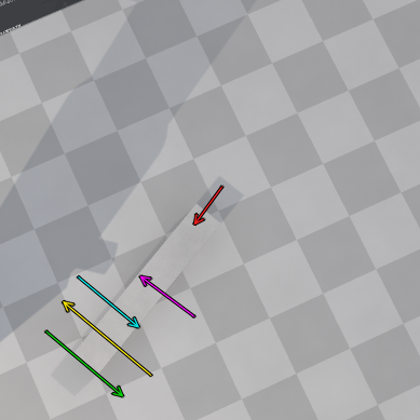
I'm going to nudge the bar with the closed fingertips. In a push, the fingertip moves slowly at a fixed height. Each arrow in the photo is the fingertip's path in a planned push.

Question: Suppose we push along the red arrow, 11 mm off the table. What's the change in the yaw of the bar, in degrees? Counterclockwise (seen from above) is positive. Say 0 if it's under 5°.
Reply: 0
